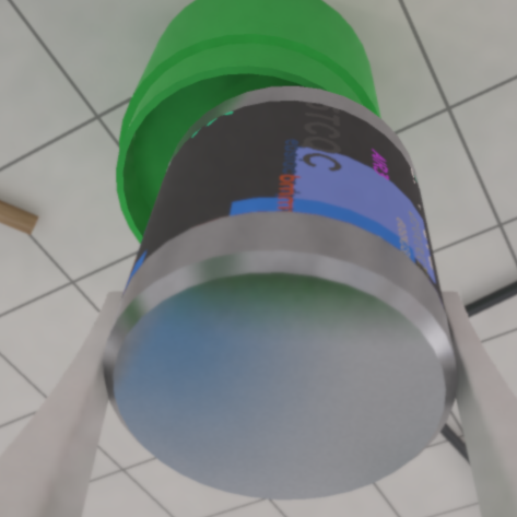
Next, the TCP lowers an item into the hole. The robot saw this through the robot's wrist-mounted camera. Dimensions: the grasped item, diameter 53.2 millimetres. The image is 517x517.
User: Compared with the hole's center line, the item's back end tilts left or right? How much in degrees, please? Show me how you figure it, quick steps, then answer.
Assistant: Leading end at [291, 200]
50 mm back along its center line: [280, 372]
If it were straight, that would be at [287, 370]
The difference has a component of 7.0 px left
At about 6.44 px/mm, that's 7.0 / 6.44 = 1.1 mm
Its back end leans asin(1.1 / 50) = 1° that way, so its leading end points right
=> left, 1 deg
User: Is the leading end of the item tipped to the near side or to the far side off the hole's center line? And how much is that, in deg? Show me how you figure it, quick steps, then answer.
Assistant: If it were straight, the item would be seen about 32° from end-on
It's seen about 33° from end-on
Its back end leans 33 - 32 = 1° to the far side, so its leading end points to the near side
=> near side, 1 deg
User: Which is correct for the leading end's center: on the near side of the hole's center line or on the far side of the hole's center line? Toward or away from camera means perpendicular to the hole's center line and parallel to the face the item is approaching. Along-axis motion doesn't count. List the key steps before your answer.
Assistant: Leading end at [291, 200], hole at [249, 194]
Gap along the axis ≈ 5.1 mm
Pushed straight in, it lands at [291, 187]
Its miss has a component of 9.5 px to the near side
Scale that way ≈ 3.93 px/mm
Offset = 9.5 / 3.93 = 2.4 mm
=> near side
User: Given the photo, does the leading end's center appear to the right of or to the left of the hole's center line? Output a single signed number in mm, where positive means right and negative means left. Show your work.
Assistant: Leading end at [291, 200], hole at [249, 194]
Gap along the axis ≈ 5.1 mm
Pushed straight in, it lands at [291, 187]
Its miss has a component of 41.6 px right
Scale that way ≈ 4.57 px/mm
Offset = 41.6 / 4.57 = 9.1 mm
=> 9.1
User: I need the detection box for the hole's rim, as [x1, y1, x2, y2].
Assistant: [123, 74, 375, 291]
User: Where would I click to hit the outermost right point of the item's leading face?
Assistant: [406, 209]
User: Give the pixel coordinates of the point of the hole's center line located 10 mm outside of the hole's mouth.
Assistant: [246, 219]
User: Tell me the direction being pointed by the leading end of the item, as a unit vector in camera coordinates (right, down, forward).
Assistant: [0.04, -0.59, 0.80]
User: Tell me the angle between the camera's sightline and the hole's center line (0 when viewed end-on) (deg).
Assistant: 31 deg
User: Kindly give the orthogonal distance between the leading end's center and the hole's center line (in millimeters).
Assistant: 9.4 mm
